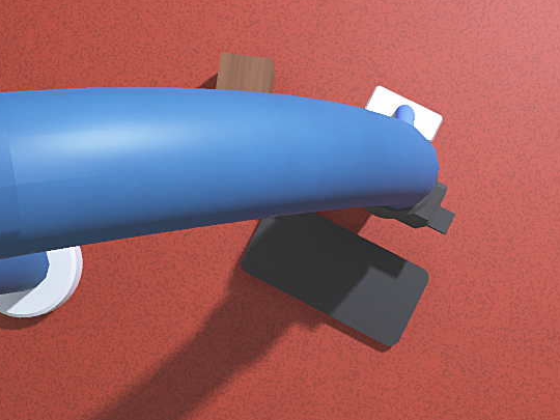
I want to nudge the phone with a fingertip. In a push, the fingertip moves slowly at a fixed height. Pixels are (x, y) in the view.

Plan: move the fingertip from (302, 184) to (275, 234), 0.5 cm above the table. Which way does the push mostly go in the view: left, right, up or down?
down

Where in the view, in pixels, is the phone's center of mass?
(334, 270)

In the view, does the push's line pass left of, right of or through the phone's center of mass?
Left of it

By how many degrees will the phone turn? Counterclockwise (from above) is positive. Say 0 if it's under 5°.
21
